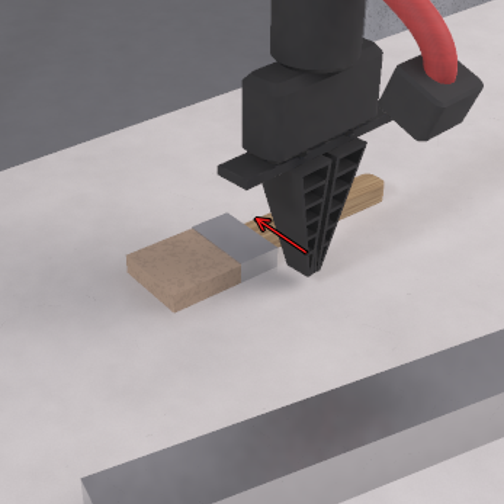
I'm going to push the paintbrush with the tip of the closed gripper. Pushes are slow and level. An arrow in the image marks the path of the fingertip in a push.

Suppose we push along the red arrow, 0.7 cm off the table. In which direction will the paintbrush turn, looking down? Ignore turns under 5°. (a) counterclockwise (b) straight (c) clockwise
a
